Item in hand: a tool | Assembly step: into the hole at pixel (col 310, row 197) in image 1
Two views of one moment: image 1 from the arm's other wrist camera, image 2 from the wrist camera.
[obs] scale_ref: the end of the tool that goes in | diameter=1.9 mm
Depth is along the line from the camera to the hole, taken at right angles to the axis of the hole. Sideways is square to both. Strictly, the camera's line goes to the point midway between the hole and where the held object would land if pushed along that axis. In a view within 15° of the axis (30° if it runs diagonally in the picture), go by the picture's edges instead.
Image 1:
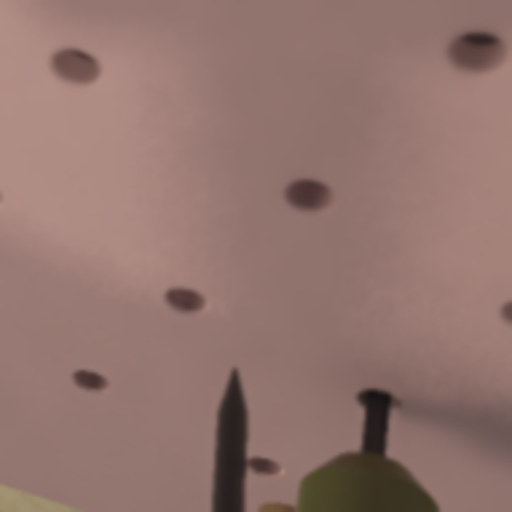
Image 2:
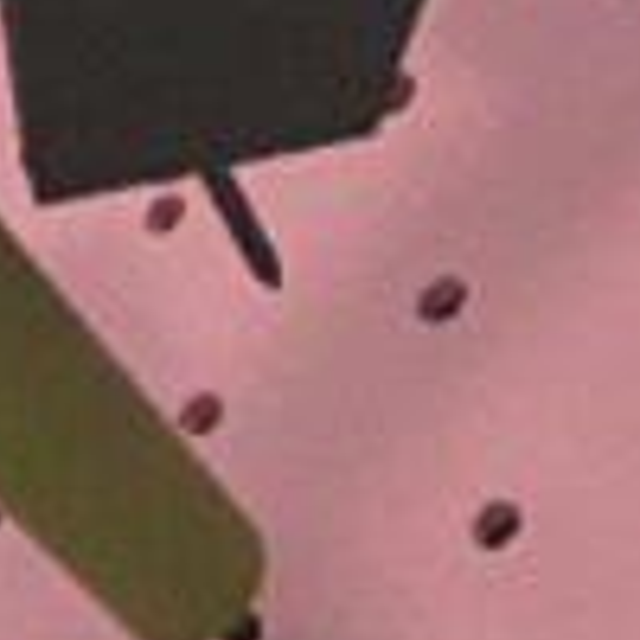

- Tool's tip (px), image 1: (235, 368)
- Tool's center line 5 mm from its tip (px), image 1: (231, 449)
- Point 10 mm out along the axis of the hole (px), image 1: (284, 341)
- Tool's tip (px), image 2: (278, 291)
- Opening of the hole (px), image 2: (442, 299)
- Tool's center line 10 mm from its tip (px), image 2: (229, 200)
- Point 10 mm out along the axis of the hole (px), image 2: (386, 202)
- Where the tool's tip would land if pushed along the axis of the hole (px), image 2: (329, 365)
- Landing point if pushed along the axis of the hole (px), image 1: (259, 255)
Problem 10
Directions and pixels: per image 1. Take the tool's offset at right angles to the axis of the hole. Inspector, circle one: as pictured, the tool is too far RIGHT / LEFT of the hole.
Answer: Left
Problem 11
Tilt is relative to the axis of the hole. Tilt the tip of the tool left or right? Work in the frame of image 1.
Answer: Right
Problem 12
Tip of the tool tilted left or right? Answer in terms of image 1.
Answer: Left
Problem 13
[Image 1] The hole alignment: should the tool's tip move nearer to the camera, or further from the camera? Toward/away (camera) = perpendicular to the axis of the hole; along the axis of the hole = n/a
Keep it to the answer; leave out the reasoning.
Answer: Nearer
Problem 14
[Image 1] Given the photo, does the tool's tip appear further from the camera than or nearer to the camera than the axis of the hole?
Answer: Further
